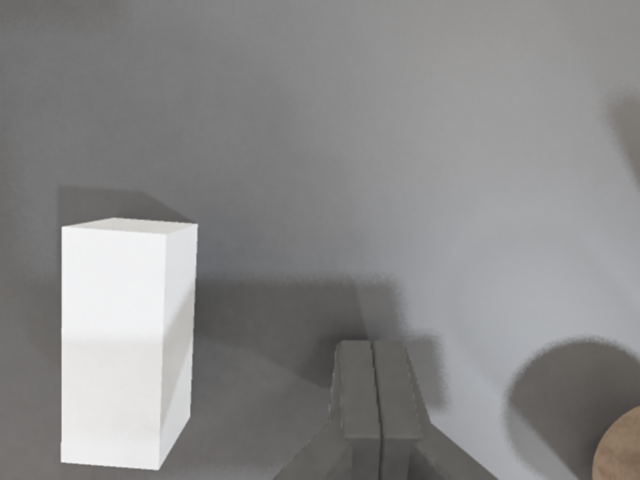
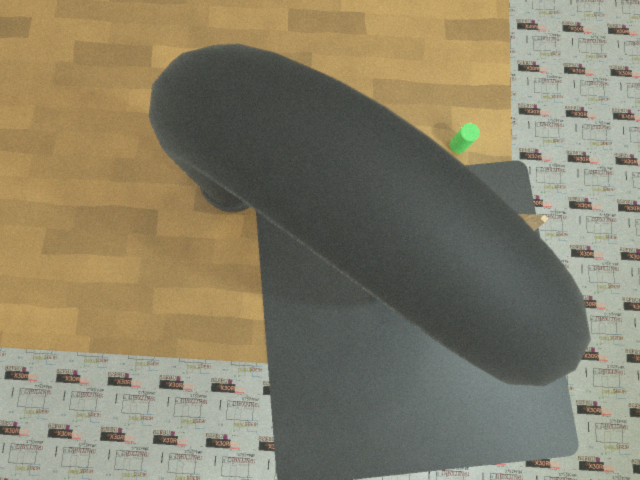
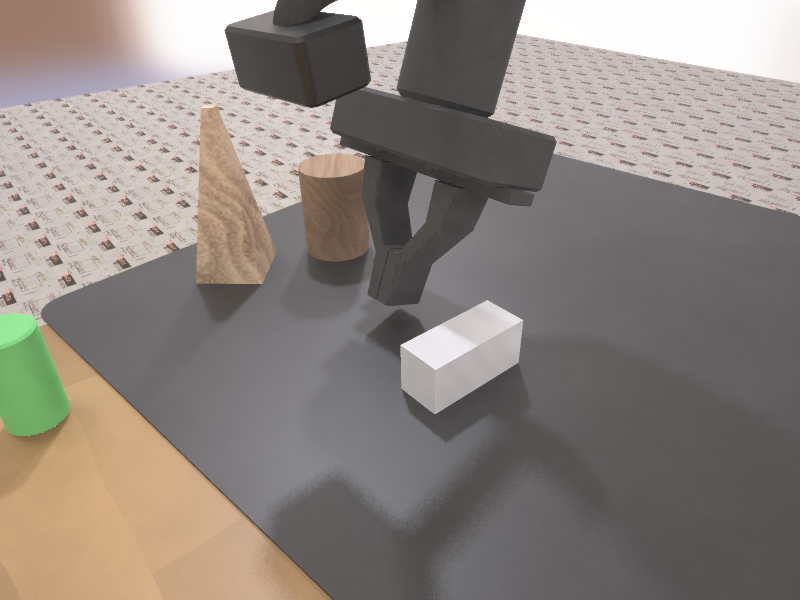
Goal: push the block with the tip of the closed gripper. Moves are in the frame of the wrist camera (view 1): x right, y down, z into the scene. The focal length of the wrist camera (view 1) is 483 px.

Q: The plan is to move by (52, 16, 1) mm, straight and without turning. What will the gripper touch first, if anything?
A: The cylinder

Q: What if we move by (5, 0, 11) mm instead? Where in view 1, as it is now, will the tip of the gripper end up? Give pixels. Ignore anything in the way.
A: (382, 368)

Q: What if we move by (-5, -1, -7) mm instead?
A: (352, 385)

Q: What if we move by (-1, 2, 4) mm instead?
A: (362, 384)
